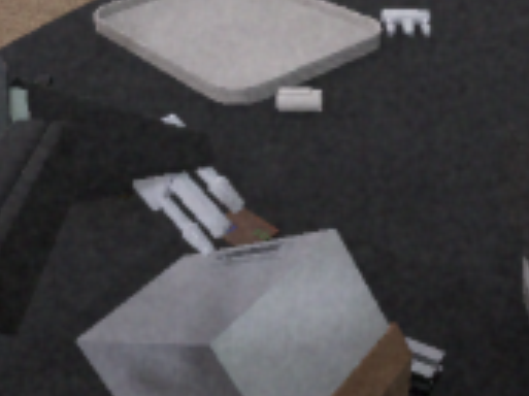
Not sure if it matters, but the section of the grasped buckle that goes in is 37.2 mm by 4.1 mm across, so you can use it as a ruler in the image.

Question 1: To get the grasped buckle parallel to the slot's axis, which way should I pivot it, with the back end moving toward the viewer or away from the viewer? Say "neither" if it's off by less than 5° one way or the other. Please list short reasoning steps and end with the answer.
If it were straight, the grasped buckle would be seen about 77° from end-on
It's seen about 102° from end-on
Its back end leans 102 - 77 = 25° away from the viewer, so its leading end points toward the viewer
=> Toward

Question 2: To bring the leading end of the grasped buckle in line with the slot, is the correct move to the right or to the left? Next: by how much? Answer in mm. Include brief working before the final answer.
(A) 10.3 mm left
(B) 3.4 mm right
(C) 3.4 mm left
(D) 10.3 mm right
Leading end at (224, 231), slot at (247, 252)
Gap along the axis ≈ 8.9 mm
Pushed straight in, it lands at (236, 252)
Its miss has a component of 9.2 px to the left
Scale that way ≈ 2.73 px/mm
Offset = 9.2 / 2.73 = 3.4 mm
=> B

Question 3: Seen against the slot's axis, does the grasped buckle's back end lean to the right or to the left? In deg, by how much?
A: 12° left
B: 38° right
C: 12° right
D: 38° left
A
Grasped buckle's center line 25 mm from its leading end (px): (180, 183)
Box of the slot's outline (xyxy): [212, 242, 285, 260]
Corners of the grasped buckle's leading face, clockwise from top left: (237, 207), (245, 203), (212, 253), (205, 257)
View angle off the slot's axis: 75°
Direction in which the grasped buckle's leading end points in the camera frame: [0.68, 0.68, -0.27]
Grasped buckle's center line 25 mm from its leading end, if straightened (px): (190, 173)
